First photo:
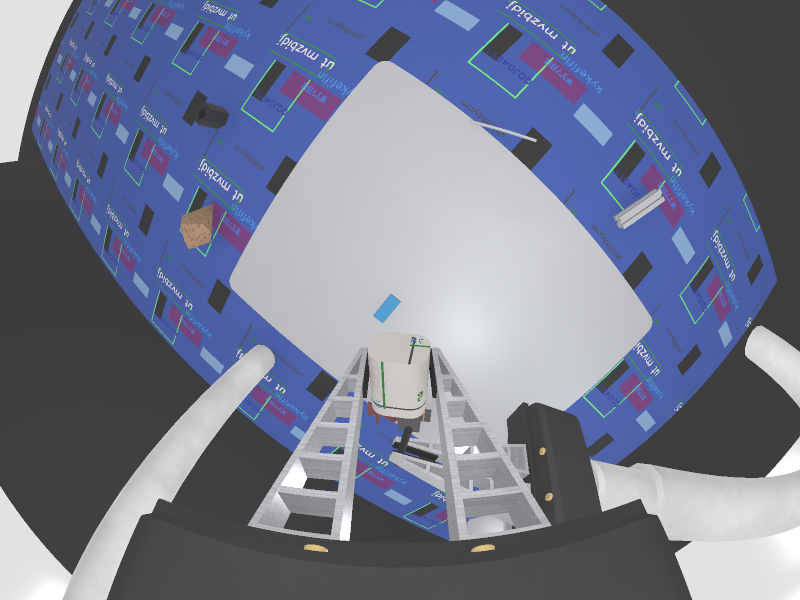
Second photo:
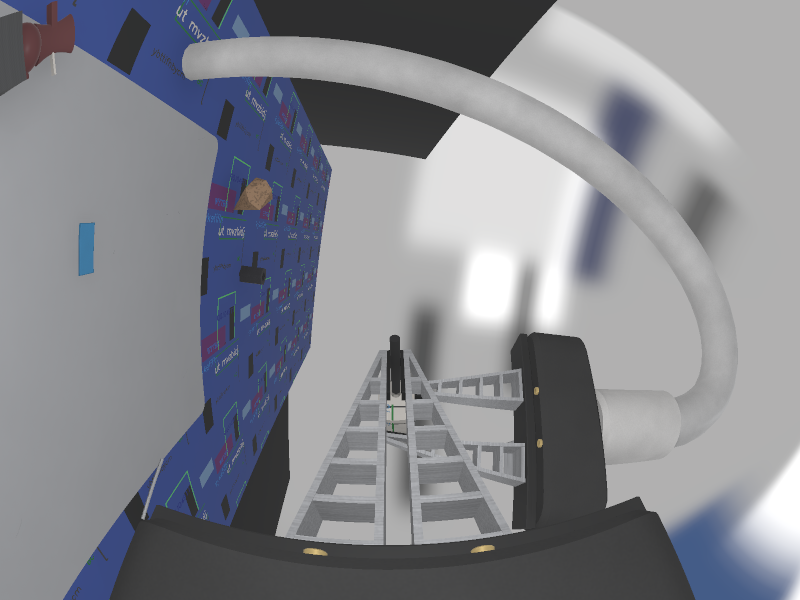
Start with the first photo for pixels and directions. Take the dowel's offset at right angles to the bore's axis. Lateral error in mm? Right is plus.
7 mm

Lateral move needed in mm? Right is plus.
-7 mm

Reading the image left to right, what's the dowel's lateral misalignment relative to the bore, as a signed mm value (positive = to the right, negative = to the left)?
+7 mm

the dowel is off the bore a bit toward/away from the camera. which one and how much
toward, 1 mm

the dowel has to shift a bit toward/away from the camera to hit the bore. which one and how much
away, 1 mm

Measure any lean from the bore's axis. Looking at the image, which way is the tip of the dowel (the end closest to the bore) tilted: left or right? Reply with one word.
right

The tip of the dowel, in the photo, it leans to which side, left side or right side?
right
